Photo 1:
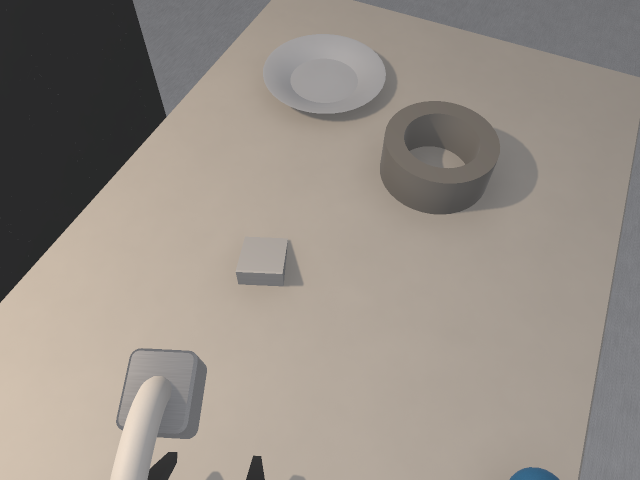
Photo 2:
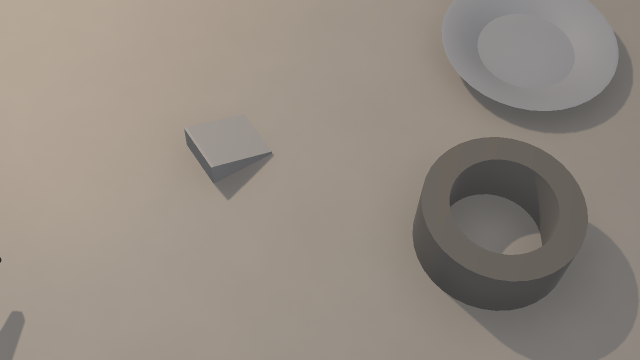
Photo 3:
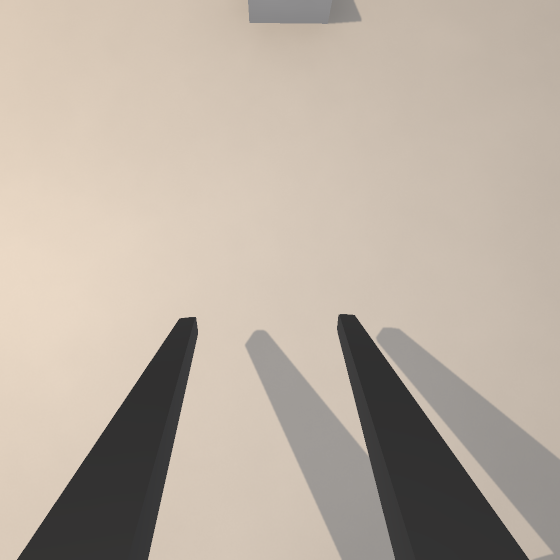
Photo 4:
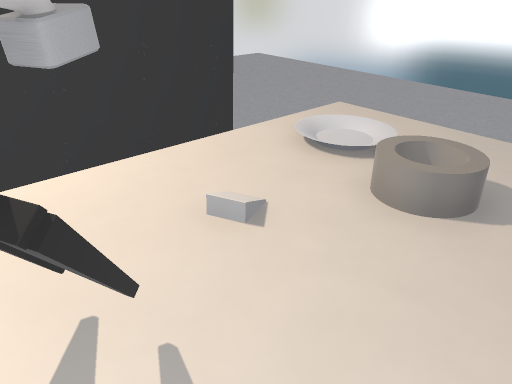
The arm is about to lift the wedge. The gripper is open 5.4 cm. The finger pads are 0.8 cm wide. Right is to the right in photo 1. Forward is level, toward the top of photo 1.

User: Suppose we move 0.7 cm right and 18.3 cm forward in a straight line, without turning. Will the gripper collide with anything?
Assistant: No
